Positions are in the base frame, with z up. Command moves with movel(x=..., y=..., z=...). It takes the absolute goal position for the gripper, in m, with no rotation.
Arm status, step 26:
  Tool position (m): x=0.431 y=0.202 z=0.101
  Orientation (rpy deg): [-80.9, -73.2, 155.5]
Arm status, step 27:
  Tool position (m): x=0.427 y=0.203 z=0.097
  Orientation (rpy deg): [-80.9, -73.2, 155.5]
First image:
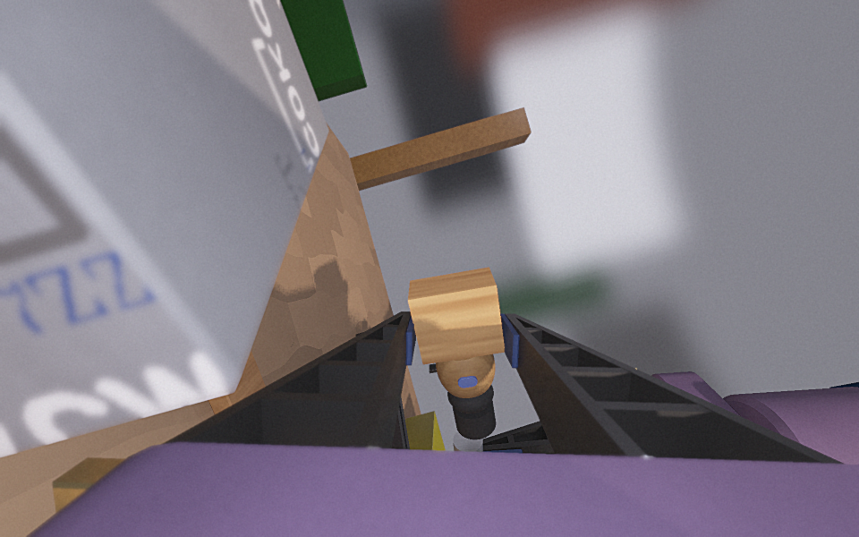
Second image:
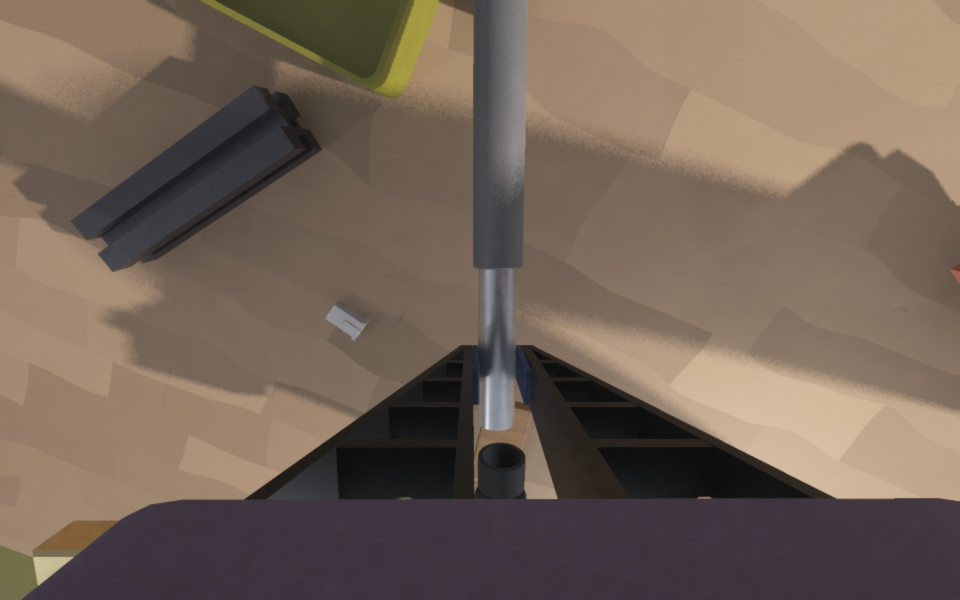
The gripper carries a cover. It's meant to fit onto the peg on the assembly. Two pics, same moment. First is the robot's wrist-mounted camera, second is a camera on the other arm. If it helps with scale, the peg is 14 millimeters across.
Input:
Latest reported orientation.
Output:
[-80.9, -73.2, 155.5]
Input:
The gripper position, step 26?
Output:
x=0.431 y=0.202 z=0.101
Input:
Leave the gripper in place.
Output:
movel(x=0.427, y=0.203, z=0.097)
